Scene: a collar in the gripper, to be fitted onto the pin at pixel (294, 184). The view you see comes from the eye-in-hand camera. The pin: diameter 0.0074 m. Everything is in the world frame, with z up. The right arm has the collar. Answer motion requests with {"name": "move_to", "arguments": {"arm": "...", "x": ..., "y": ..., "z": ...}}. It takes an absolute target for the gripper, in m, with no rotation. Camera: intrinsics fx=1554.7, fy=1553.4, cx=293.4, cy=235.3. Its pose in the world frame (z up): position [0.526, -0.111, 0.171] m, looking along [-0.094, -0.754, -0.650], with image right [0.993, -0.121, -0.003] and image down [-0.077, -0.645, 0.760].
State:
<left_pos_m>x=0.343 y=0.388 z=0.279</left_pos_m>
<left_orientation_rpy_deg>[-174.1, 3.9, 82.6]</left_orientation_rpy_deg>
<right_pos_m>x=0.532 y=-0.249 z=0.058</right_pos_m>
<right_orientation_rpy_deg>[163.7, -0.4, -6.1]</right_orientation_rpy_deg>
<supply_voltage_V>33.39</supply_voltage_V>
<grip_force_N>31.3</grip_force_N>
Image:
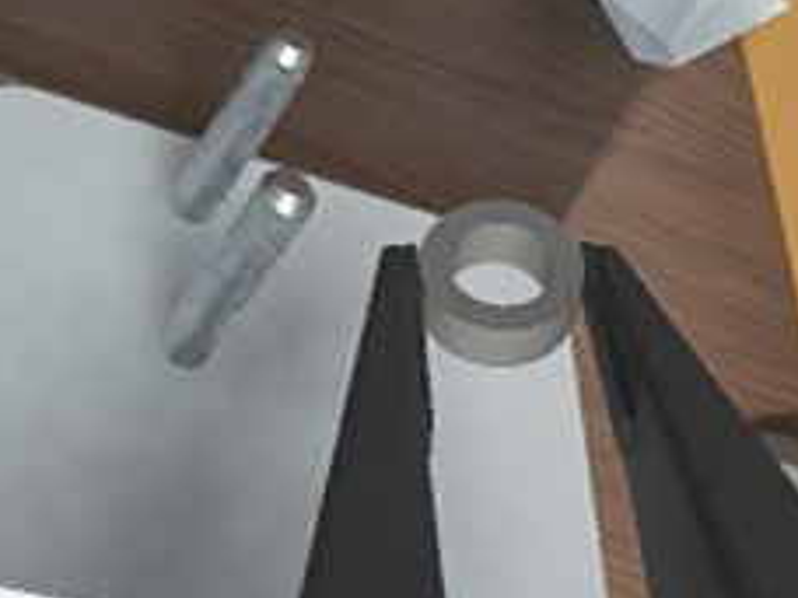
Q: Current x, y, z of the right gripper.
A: x=0.532 y=-0.249 z=0.058
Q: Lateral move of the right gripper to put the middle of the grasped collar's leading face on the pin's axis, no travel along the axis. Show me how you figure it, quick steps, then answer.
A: Now at x=0.532 y=-0.249 z=0.058
Move by x=-0.019 y=0.012 z=-0.016
x: 0.532 - 0.019 = 0.513
y: -0.249 + 0.012 = -0.237
z: 0.058 - 0.016 = 0.042
So: {"name": "move_to", "arguments": {"arm": "right", "x": 0.513, "y": -0.237, "z": 0.042}}
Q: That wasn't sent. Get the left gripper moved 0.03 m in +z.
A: {"name": "move_to", "arguments": {"arm": "left", "x": 0.343, "y": 0.388, "z": 0.309}}
